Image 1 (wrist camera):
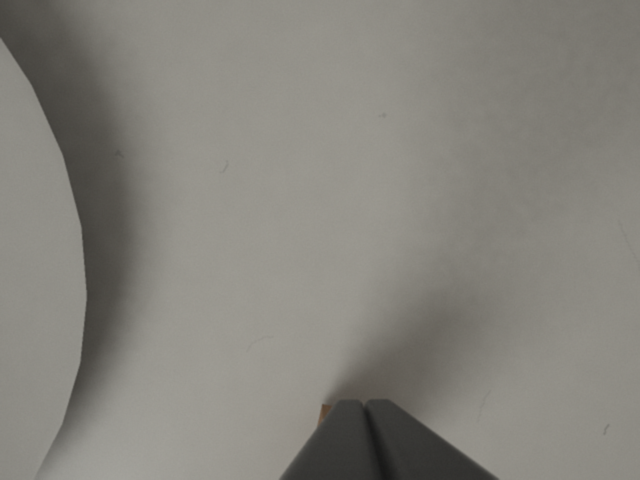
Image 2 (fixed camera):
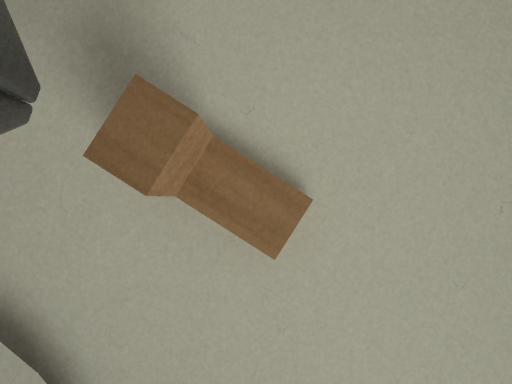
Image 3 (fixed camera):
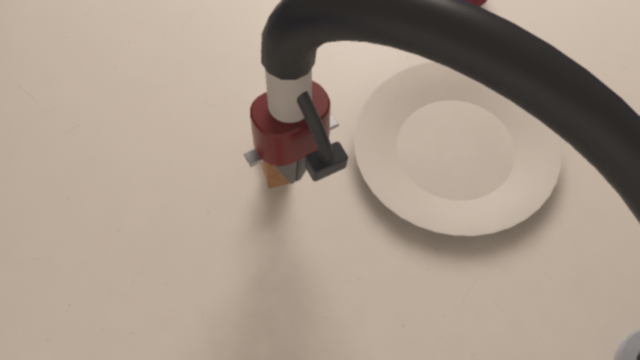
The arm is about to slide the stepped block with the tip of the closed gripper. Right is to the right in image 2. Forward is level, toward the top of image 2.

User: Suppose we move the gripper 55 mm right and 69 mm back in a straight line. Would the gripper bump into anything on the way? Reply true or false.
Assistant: true
